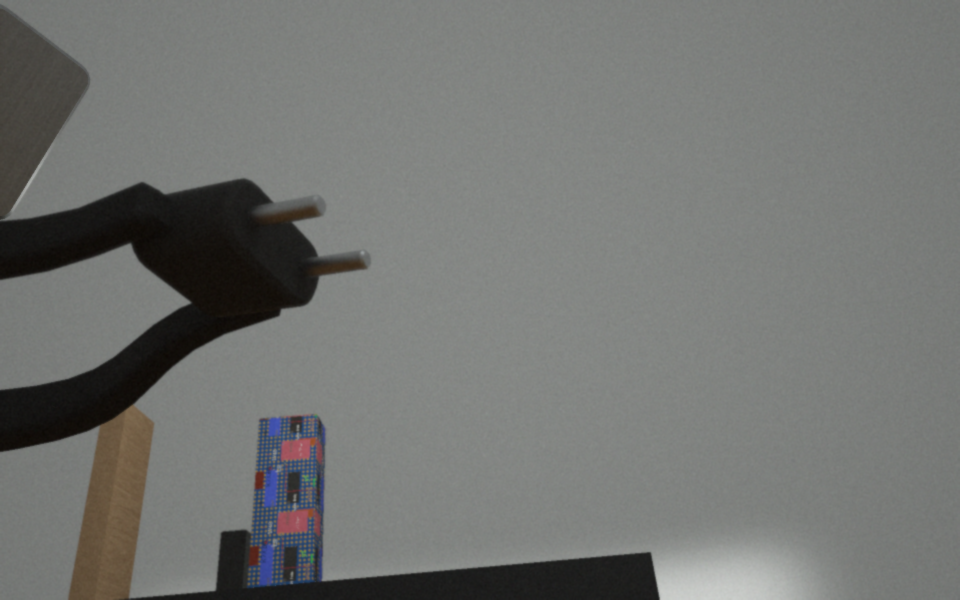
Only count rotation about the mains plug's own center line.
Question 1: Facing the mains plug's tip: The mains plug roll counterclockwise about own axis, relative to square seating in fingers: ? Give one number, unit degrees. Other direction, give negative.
-5
